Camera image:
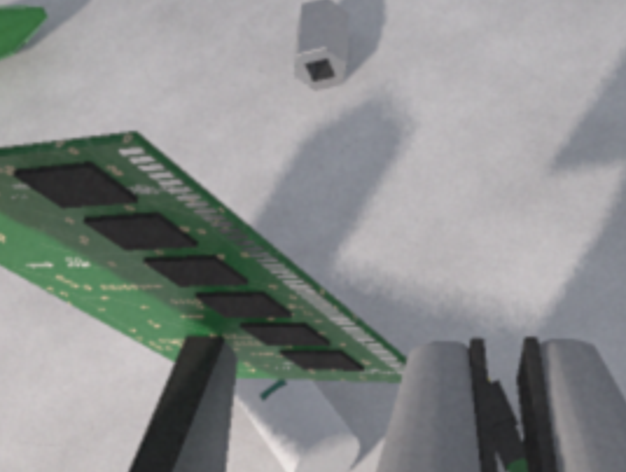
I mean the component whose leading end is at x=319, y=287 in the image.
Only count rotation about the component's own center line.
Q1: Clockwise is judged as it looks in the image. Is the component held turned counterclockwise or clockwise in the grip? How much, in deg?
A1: counterclockwise, 11°
